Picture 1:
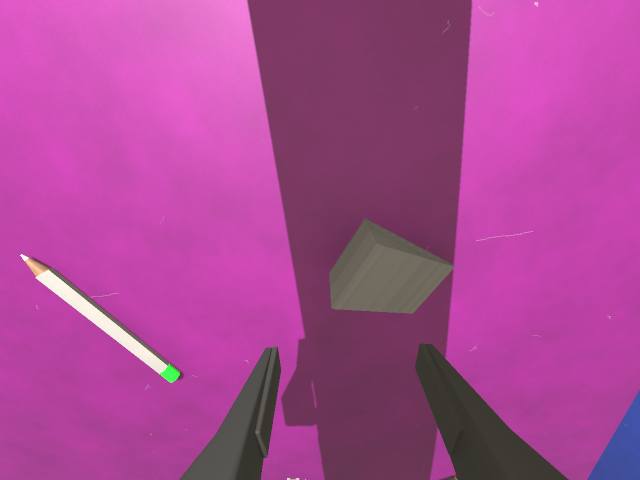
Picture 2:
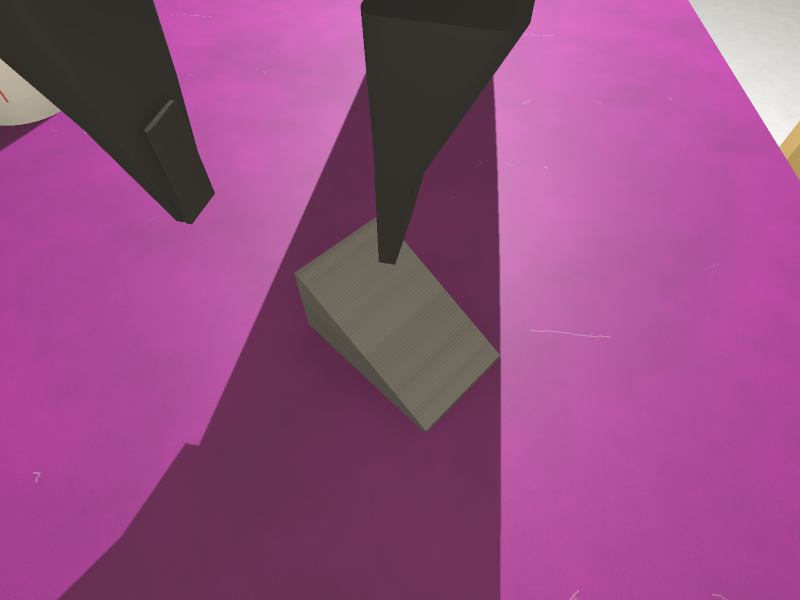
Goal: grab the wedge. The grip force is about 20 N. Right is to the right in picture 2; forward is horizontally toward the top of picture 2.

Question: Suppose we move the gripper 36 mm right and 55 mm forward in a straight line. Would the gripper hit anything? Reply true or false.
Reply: false
